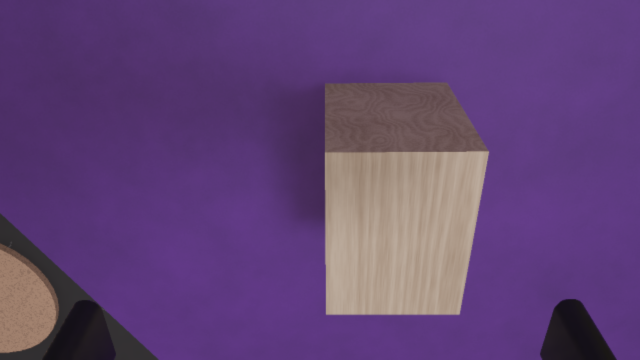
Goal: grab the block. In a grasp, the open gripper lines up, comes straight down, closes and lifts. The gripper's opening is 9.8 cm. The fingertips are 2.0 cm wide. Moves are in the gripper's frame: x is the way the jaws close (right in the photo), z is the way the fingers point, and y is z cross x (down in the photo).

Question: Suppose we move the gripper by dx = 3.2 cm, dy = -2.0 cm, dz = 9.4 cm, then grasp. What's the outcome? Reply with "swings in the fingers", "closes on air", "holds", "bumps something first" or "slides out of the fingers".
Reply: closes on air
